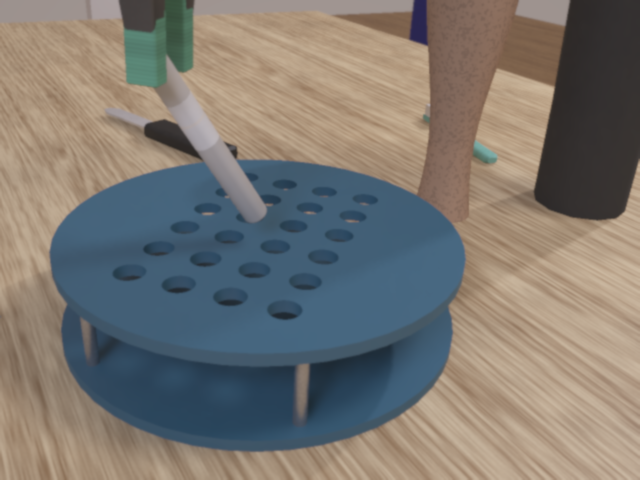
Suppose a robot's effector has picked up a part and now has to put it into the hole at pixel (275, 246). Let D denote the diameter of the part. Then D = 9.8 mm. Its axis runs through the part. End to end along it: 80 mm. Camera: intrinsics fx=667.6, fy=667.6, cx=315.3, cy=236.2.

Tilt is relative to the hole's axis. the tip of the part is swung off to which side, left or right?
right

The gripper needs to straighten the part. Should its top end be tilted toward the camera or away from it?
away

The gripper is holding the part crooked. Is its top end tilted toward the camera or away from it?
toward

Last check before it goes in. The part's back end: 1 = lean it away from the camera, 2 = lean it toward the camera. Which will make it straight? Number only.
1

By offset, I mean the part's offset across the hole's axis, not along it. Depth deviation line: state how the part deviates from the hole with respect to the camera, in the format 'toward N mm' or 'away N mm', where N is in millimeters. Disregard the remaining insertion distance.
away 2.7 mm

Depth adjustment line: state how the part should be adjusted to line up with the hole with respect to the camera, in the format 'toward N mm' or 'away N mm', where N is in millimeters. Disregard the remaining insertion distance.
toward 2.7 mm

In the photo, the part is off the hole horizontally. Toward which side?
The left side

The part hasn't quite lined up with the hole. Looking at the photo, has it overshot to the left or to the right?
It has overshot to the left.

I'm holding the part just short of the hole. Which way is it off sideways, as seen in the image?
Left.
